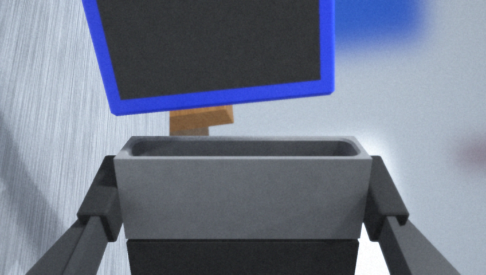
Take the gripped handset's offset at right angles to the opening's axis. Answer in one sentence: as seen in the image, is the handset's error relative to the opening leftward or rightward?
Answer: Its error is leftward.
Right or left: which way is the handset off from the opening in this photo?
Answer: It's off to the left.
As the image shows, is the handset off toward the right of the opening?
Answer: No
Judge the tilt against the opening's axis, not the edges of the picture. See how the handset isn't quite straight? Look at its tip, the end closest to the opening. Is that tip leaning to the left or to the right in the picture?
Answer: Right
